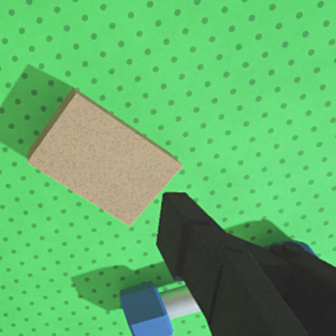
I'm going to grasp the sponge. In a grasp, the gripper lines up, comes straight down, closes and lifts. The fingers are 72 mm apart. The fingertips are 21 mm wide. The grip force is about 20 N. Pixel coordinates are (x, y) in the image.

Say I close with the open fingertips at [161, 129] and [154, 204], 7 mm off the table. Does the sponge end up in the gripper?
No
